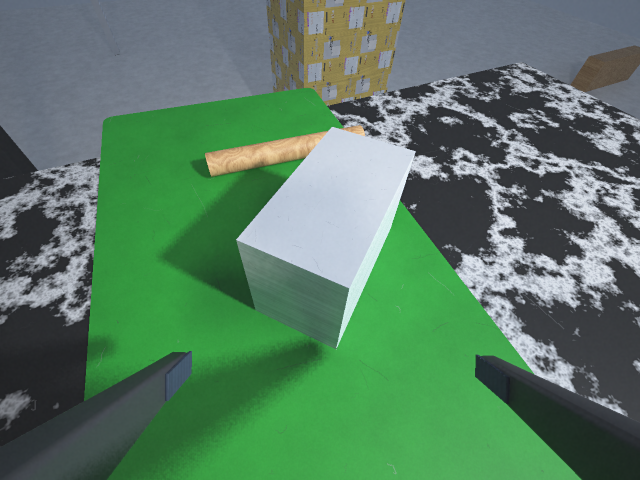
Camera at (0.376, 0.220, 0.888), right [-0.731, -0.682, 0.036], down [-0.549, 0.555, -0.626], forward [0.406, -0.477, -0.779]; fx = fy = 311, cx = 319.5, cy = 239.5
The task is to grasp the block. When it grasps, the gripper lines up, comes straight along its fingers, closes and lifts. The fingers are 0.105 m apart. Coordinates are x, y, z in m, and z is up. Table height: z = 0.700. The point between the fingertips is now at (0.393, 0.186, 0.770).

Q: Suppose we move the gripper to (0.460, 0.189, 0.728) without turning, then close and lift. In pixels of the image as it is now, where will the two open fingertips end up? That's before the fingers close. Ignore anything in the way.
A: (141, 305) and (330, 308)

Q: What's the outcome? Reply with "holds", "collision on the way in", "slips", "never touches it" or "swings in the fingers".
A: collision on the way in

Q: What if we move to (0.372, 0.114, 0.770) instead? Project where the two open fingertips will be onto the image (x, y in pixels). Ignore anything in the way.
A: (360, 276) and (588, 280)

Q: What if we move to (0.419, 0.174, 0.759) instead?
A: (191, 309) and (424, 312)

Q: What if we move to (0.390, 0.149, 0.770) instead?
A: (275, 301) and (521, 305)

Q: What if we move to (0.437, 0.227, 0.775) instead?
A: (14, 356) and (316, 359)

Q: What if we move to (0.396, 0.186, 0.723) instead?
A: (215, 388) and (429, 390)

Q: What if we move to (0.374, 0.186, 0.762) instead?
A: (229, 407) and (515, 409)

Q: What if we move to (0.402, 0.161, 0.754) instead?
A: (240, 316) and (466, 320)
